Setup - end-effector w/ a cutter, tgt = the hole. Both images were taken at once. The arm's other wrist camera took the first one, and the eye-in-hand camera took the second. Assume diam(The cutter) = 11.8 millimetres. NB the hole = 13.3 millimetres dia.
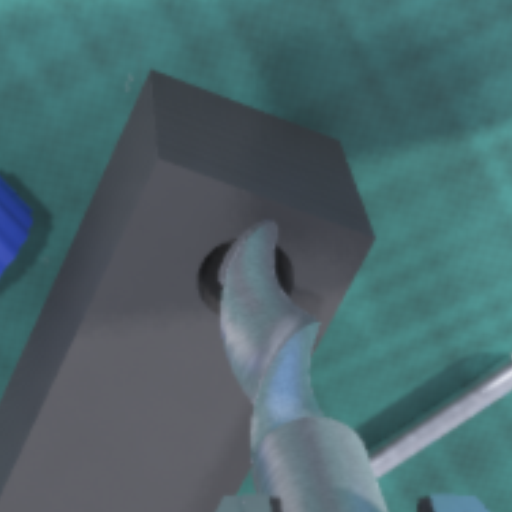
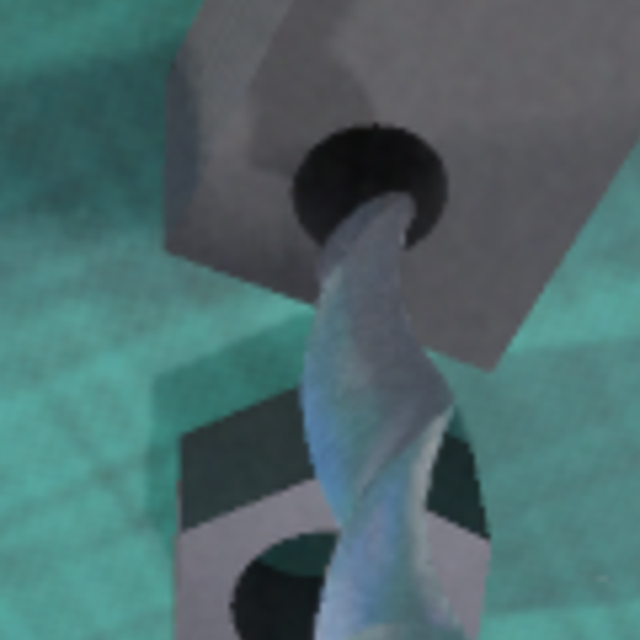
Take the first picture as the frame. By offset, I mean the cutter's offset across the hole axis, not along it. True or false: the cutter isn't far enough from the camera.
True
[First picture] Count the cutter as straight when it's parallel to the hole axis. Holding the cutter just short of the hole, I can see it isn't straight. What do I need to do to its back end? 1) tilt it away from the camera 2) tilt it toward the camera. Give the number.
1
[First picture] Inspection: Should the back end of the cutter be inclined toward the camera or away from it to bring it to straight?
The back end should be inclined 4° away from the camera.
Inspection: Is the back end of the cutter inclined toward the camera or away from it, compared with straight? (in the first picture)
The back end is inclined 4° toward the camera.
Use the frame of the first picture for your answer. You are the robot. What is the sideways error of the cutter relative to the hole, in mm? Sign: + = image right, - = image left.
+1.0 mm
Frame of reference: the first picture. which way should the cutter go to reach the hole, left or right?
left
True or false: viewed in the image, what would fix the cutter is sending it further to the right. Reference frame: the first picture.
False
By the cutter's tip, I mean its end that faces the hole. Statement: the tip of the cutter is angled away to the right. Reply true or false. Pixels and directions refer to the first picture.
false
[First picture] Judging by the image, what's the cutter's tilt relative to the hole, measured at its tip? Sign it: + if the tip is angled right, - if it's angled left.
-2°
